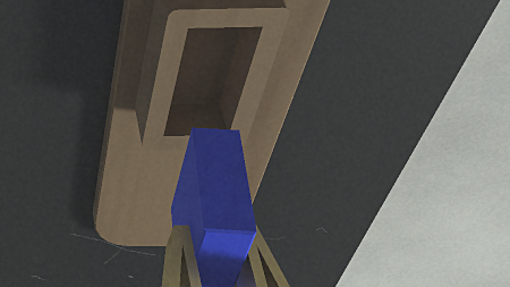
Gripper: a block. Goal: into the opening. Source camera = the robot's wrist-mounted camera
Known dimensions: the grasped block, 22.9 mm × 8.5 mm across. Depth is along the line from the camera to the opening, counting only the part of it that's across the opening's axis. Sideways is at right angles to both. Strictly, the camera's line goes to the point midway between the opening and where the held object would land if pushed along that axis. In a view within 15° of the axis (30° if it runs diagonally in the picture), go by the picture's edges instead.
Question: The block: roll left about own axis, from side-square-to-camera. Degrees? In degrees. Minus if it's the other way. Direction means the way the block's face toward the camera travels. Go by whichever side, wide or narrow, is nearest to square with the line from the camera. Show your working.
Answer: Across its leading end, its midline runs from [183, 168] to [222, 170]
Square to the camera, that would run from [182, 172] to [223, 167]
So it's rolled about 16° right
=> -16
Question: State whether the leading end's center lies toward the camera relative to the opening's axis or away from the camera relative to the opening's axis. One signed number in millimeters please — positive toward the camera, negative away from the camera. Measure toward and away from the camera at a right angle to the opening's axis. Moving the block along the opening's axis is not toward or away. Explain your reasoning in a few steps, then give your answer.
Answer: Leading end at [202, 169], opening at [209, 85]
Gap along the axis ≈ 15.0 mm
Pushed straight in, it lands at [189, 117]
Its miss has a component of 25.8 px away from the camera
Scale that way ≈ 3.52 px/mm
Offset = 25.8 / 3.52 = 7.3 mm
=> -7.3
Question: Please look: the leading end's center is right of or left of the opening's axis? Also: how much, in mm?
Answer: Left, 5.3 mm
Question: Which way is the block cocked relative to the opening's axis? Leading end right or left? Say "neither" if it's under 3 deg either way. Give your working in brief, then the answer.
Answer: Leading end at [202, 169]
20 mm back along its center line: [212, 249]
If it were straight, that would be at [223, 250]
The difference has a component of 10.0 px left
At about 5.83 px/mm, that's 10.0 / 5.83 = 1.7 mm
Its back end leans asin(1.7 / 20) = 5° that way, so its leading end points right
=> Right
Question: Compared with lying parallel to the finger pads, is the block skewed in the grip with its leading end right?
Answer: Yes
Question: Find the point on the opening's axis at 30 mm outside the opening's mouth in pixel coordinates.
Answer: [241, 197]
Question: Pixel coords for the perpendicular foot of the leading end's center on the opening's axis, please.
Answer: [224, 137]
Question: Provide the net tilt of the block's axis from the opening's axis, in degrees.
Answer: 5 deg
